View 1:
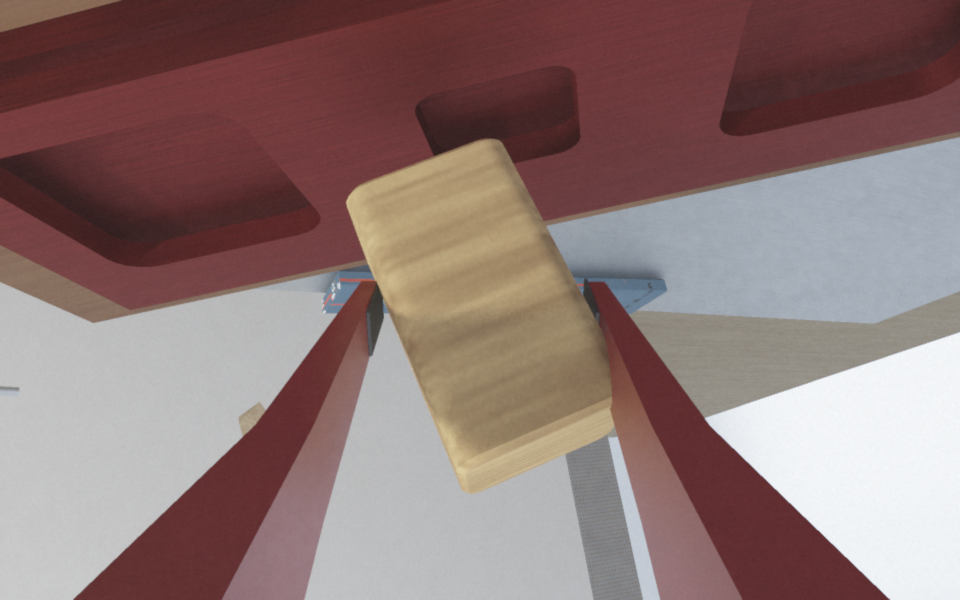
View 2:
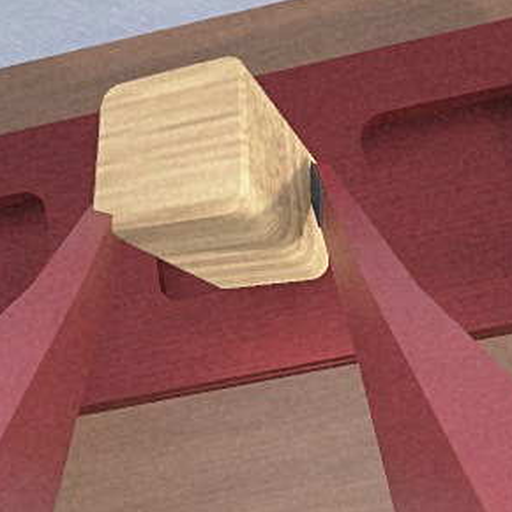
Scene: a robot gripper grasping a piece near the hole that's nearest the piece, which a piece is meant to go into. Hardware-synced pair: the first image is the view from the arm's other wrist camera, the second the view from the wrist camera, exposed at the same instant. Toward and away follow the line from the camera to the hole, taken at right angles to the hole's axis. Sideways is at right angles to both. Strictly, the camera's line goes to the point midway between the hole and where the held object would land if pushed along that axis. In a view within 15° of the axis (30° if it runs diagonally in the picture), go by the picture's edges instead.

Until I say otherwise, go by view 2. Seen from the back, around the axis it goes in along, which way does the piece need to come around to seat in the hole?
Counterclockwise

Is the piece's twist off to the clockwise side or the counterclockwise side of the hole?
clockwise

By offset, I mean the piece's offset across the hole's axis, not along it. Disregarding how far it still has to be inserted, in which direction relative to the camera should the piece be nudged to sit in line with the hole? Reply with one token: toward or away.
away

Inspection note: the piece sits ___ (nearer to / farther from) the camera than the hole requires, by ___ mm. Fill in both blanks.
Nearer to, 9.3 mm

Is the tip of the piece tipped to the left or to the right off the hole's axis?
right

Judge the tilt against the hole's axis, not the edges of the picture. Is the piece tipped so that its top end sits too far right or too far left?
left

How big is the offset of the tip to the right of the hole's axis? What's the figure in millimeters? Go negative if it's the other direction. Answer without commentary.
14.6

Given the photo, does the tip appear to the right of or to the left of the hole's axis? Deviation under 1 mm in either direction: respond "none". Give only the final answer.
right
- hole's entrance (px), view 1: (502, 126)
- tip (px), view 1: (428, 201)
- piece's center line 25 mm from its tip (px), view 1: (481, 314)
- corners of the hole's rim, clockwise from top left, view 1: (408, 99), (575, 60), (581, 148), (444, 179)
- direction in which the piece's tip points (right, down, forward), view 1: [-0.40, -0.84, 0.36]
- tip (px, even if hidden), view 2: (266, 224)
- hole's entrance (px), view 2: (210, 237)
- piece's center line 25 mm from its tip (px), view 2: (225, 190)
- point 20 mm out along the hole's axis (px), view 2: (195, 209)
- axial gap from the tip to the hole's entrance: 16.6 mm
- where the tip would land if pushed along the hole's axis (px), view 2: (272, 246)
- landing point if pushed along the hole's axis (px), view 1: (417, 127)
